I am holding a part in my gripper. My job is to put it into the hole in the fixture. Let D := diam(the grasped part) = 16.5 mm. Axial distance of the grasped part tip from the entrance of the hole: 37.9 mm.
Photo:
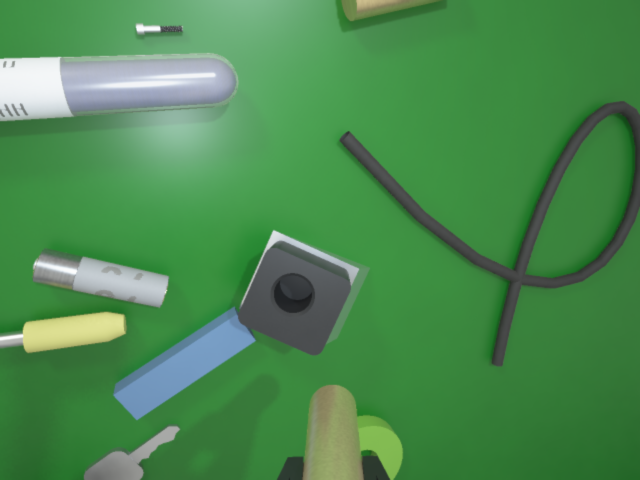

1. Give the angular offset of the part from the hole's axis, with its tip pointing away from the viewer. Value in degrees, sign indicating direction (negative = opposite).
-1

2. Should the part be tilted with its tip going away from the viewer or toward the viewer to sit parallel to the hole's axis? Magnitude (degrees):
Away, 1 degree

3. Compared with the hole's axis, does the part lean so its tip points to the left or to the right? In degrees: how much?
0 degrees

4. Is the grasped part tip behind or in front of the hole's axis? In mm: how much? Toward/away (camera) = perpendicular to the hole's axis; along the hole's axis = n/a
Behind, 28.4 mm

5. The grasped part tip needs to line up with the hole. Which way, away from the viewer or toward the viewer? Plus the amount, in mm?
Toward, 28.4 mm
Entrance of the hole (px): (292, 295)
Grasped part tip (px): (332, 406)
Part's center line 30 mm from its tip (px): (333, 460)
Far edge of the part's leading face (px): (329, 428)
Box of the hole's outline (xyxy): [273, 276, 311, 314]
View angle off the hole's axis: 15 degrees
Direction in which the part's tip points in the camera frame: [0.01, -0.13, 0.99]
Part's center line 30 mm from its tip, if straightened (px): (332, 457)
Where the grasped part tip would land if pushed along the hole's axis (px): (332, 364)
